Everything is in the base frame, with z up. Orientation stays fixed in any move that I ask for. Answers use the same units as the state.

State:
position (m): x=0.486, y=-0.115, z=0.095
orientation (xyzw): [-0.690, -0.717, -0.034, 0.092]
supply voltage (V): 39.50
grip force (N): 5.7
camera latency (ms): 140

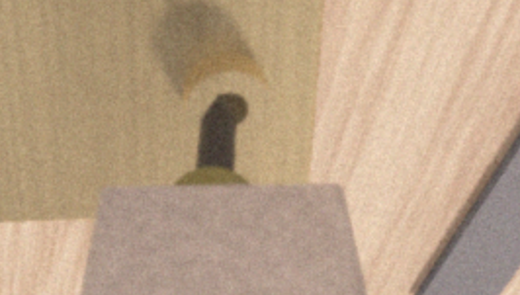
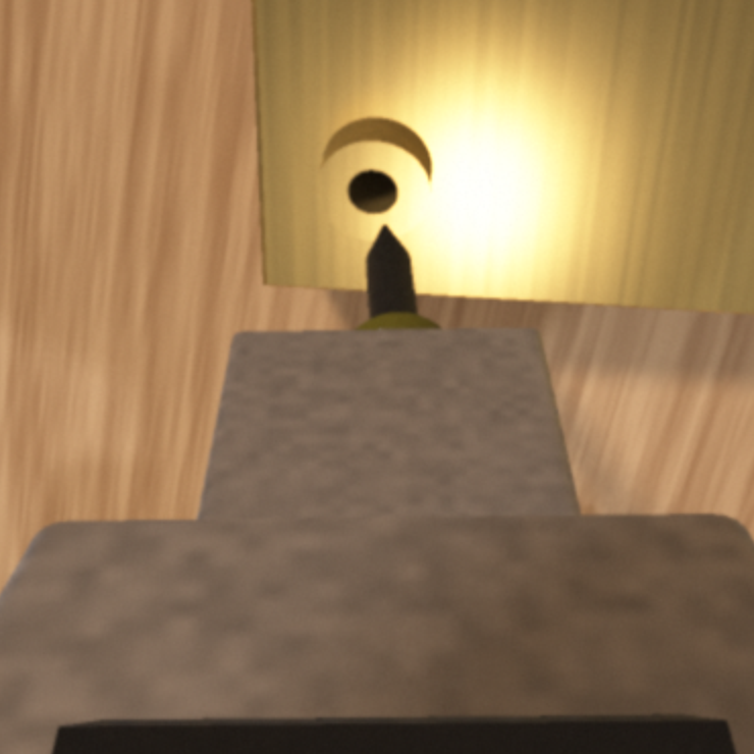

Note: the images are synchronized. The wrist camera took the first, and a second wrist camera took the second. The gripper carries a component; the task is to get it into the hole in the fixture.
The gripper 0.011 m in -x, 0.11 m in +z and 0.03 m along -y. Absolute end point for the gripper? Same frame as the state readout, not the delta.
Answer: x=0.475, y=-0.145, z=0.205
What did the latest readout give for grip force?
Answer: 5.7 N
